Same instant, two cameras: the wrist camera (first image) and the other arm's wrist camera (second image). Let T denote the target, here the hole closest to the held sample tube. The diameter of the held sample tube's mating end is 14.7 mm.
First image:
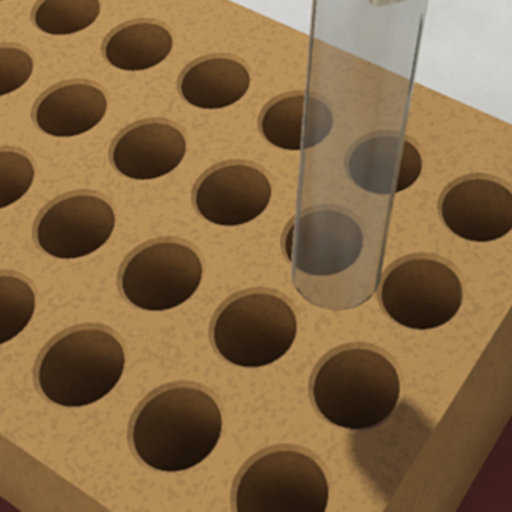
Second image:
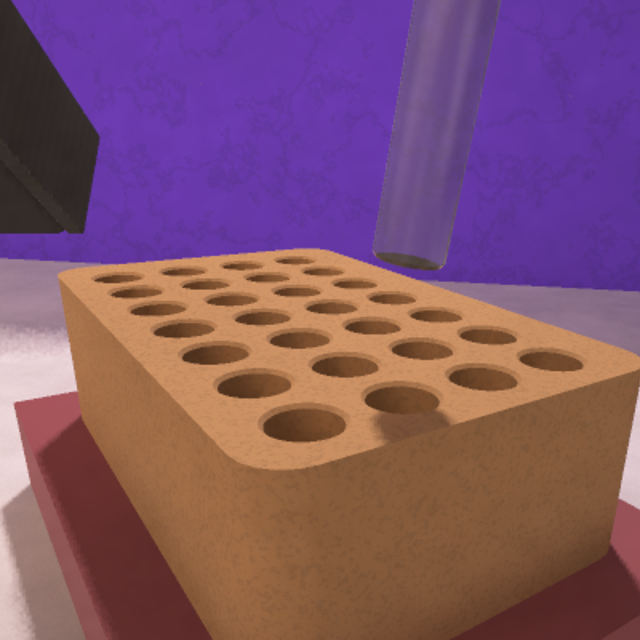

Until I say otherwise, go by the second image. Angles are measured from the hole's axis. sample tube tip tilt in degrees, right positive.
-9
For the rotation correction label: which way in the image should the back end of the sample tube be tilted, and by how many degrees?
Left, 9°
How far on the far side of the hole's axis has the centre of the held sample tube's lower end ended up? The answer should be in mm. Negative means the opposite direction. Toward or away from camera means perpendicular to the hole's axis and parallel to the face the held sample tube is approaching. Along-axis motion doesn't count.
6
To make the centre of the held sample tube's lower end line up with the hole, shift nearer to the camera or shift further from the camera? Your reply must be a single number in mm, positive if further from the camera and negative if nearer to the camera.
-6
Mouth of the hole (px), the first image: (356, 385)
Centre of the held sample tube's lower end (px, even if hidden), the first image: (335, 275)
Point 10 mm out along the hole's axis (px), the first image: (353, 357)
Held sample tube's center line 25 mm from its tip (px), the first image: (348, 176)
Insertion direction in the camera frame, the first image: [0.03, 0.69, 0.72]
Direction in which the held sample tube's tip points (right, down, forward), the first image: [-0.11, 0.72, 0.68]
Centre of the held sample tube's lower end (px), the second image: (408, 261)
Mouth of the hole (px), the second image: (402, 396)
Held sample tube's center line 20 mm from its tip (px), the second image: (427, 156)
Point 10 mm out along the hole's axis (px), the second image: (404, 350)
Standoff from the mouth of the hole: 27 mm
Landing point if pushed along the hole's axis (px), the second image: (403, 385)
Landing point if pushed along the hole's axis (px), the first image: (345, 355)
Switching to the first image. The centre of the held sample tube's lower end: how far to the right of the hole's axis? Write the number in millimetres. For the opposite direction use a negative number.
-1
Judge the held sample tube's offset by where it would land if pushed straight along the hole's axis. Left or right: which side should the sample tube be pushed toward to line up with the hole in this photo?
right
